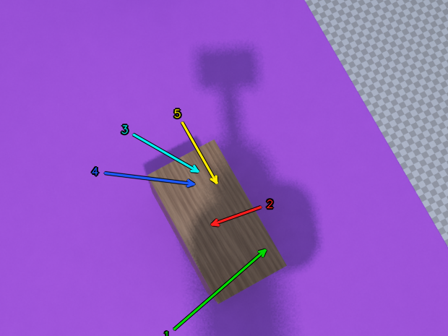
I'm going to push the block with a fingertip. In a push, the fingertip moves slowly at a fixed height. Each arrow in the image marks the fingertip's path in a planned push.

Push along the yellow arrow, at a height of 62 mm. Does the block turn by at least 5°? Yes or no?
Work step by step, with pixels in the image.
The push goes from (182, 122) to (216, 182).
In the image, it goes mostly down.
The center of mass is at (210, 224). Projected to the push's height, it's at (214, 221).
The push's line passes right of the center of mass.
Pushing down, right of the center of mass, turns it clockwise.
Answer: Yes
